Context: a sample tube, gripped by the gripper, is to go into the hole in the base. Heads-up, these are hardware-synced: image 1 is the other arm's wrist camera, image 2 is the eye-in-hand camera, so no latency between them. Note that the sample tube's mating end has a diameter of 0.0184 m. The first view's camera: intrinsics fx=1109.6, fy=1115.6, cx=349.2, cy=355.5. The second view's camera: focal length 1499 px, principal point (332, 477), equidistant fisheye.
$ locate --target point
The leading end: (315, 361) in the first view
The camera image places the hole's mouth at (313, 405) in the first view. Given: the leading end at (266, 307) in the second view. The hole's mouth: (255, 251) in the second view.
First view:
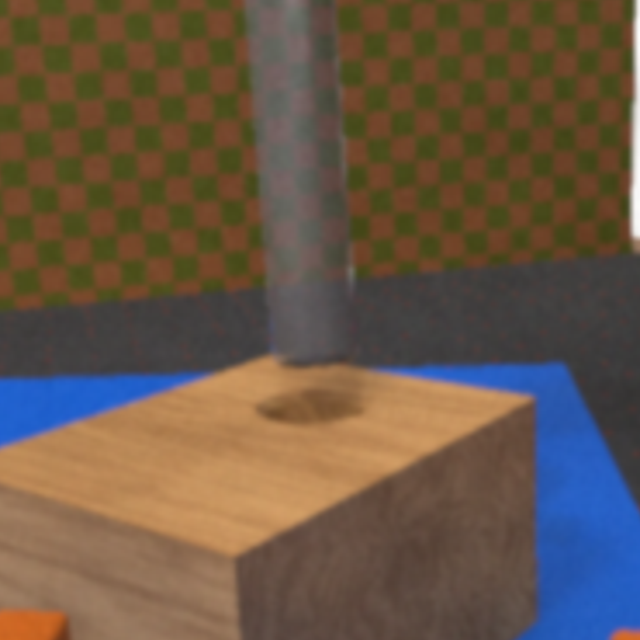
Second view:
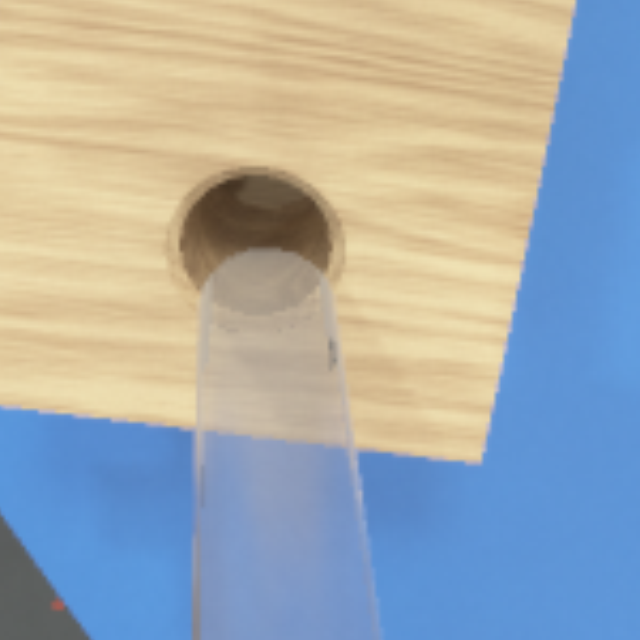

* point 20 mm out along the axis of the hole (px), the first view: (308, 314)
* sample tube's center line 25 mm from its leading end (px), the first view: (307, 245)
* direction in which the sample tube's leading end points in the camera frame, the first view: [0.07, 0.98, 0.16]
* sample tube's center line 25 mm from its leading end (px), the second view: (272, 404)
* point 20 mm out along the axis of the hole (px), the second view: (247, 310)
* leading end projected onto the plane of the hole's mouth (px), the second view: (269, 282)
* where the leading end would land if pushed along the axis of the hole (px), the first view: (317, 398)

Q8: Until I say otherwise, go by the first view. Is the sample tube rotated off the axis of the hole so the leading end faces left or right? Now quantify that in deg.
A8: 1° right

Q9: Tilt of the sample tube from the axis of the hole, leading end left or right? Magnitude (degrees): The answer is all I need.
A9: 1° right

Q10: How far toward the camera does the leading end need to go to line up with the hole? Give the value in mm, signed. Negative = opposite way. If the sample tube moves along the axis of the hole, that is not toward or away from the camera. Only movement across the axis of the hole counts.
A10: 5

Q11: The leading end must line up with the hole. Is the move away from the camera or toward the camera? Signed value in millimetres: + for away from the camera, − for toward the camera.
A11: -5

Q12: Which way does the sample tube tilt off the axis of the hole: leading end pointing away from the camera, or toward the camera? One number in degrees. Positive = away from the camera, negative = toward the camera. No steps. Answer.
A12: -5

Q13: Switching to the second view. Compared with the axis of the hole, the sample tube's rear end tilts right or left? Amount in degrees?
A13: 4° right

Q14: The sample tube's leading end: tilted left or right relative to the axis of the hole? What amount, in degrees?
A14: 4° left
